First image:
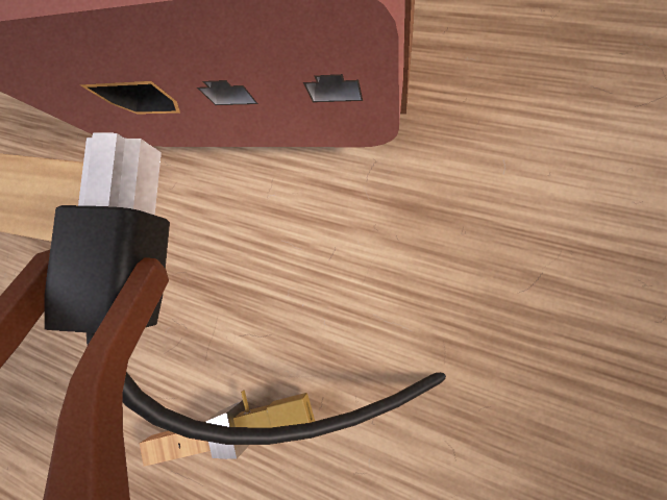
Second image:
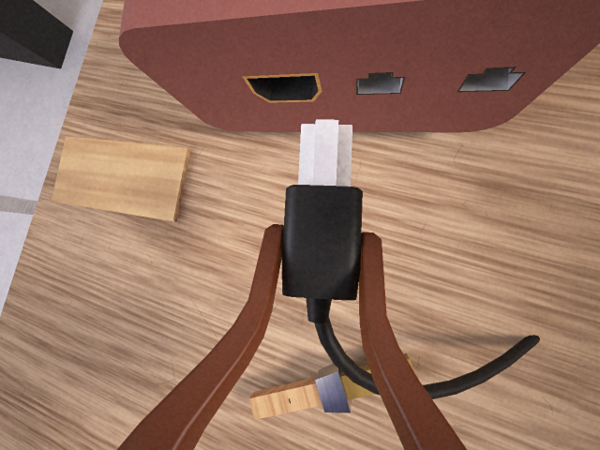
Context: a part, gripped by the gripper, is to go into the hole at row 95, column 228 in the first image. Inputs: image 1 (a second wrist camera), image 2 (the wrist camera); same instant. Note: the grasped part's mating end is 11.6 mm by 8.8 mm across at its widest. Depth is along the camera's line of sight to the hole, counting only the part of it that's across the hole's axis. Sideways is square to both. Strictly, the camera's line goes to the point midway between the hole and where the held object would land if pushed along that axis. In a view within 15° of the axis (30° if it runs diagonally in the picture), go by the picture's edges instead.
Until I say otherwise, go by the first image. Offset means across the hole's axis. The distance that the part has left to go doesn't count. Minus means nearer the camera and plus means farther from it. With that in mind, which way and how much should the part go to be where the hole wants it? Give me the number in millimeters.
+4.1 mm

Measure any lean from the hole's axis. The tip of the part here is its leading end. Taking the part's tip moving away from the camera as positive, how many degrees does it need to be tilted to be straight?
-2°

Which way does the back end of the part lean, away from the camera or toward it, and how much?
Toward the camera, 2 degrees.

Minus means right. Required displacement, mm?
-19.6 mm

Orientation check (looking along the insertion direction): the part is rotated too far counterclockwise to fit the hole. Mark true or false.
False

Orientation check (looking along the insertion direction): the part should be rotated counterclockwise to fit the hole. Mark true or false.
True

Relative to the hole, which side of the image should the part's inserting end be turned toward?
Right
